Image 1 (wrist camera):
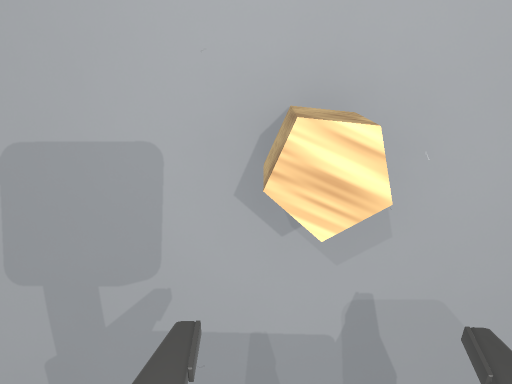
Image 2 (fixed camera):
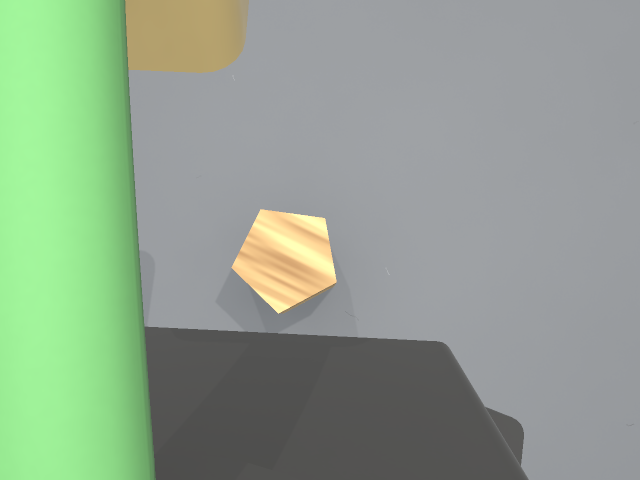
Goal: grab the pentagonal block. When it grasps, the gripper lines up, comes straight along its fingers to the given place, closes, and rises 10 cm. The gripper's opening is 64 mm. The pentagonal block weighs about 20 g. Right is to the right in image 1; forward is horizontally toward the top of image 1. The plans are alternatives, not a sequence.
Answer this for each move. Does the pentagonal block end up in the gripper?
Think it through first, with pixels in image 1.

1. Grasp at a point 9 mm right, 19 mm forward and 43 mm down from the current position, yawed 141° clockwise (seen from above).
Open fingertips: [266, 261] and [429, 143]
Their height above the table: 18 mm
Way in: clear.
The fingers overlap it by 20 mm from their tips.
Width at the pads: 26 mm
Once gripped, the pads press on it about 20° from head-on.
Weight: about 20 g
Center of mass: [323, 163]
The pads can hold that.
Answer: Yes.

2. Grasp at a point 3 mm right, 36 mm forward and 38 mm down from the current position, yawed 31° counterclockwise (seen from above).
Open fingertips: [240, 207] and [427, 101]
Their height above the table: 23 mm
Way in: clear.
The fingers overlap it by 15 mm from their tips.
Width at the pads: 34 mm
Once gripped, the pads press on it about 20° from head-on.
Weight: about 20 g
Center of mass: [323, 163]
The pads can hold that.
Answer: Yes.

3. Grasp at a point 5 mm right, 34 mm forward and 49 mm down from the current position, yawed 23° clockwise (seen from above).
Open fingertips: [241, 116] and [419, 193]
Their height above the table: 12 mm
Way in: clear.
The fingers overlap it by 27 mm from their tips.
Width at the pads: 34 mm
Once gripped, the pads press on it head-on.
Weight: about 20 g
Center of mass: [323, 163]
The pads can hold that.
Answer: Yes.
